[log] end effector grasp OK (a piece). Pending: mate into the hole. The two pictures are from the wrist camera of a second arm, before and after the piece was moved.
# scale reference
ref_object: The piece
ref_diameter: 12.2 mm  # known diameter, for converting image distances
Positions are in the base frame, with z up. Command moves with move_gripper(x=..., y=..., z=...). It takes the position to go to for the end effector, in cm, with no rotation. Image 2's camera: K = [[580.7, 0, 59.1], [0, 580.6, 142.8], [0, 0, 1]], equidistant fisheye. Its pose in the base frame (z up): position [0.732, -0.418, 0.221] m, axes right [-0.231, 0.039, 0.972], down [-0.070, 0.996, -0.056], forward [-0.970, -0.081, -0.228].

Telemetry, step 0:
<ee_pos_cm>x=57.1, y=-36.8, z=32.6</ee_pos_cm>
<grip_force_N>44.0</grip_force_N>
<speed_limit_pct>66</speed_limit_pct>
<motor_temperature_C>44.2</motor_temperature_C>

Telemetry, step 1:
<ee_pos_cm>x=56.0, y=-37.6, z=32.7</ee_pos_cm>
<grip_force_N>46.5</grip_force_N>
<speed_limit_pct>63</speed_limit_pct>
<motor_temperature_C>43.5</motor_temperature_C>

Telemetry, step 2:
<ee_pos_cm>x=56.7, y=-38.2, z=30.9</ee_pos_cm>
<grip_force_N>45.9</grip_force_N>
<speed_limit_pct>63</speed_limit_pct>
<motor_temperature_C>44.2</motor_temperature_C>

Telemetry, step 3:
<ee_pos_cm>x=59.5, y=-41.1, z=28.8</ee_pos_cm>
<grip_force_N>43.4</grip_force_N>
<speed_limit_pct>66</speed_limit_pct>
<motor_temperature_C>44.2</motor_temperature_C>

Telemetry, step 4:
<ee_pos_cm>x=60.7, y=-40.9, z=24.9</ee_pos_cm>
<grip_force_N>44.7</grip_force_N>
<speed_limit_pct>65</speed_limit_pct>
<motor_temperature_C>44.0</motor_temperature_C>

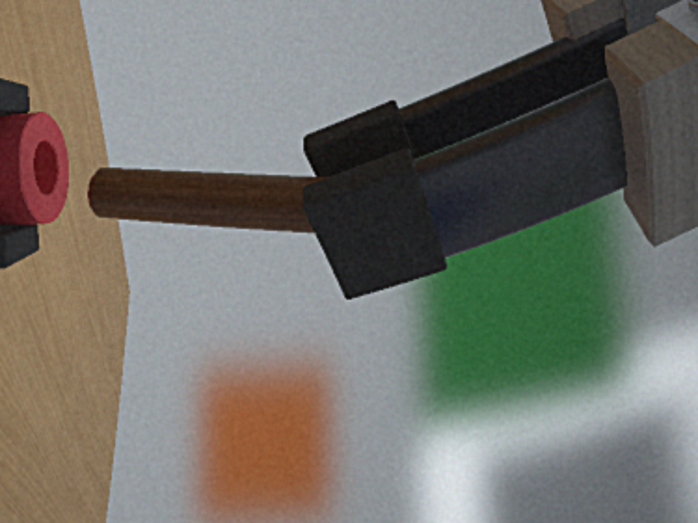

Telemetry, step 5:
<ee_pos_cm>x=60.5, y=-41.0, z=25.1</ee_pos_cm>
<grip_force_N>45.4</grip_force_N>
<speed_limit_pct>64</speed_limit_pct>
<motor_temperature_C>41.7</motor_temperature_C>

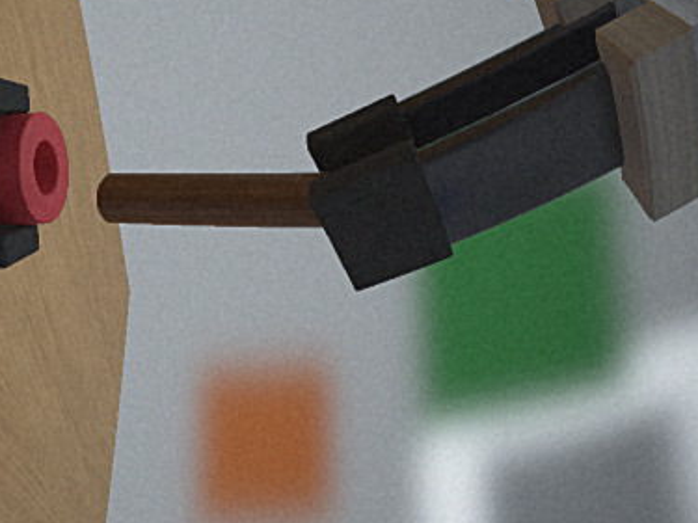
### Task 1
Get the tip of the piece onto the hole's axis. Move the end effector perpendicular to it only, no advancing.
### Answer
move_gripper(x=61.0, y=-41.8, z=25.0)
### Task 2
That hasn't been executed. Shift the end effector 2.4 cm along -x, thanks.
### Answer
move_gripper(x=58.1, y=-41.0, z=25.1)
